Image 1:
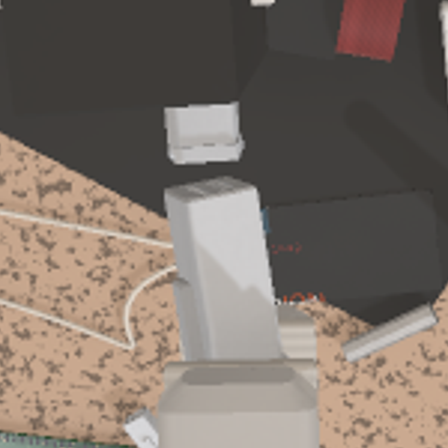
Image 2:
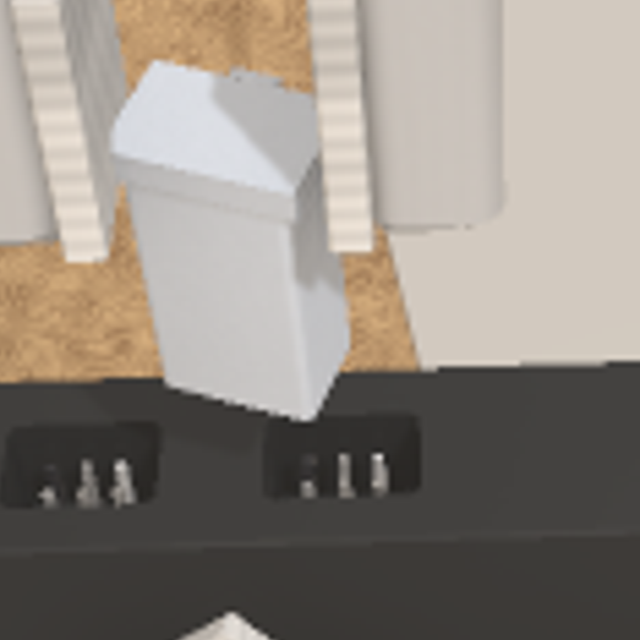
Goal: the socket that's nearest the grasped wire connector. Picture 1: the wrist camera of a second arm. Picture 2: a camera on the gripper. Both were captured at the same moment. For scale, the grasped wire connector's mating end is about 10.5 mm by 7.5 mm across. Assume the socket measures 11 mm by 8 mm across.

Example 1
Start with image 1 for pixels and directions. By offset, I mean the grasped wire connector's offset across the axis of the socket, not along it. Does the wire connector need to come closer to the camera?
Yes.
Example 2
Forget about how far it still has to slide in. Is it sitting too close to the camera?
No
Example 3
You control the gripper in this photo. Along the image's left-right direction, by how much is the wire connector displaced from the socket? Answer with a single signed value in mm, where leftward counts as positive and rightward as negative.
-2.9 mm
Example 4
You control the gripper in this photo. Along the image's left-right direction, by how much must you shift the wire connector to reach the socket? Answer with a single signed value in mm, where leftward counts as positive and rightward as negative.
+2.9 mm
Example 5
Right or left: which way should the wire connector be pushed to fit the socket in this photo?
It should be pushed to the left.
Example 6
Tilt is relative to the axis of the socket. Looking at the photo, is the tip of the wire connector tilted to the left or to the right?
To the left.
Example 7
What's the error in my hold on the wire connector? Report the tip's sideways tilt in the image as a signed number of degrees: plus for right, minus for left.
-5°
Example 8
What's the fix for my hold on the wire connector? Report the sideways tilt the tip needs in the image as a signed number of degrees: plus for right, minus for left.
5°
